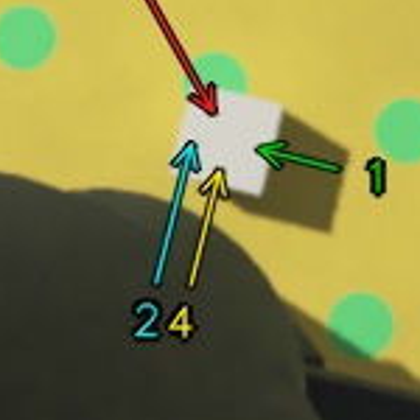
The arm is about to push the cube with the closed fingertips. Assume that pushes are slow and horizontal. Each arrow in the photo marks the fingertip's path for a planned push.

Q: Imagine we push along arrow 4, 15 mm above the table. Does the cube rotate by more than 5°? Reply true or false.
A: false
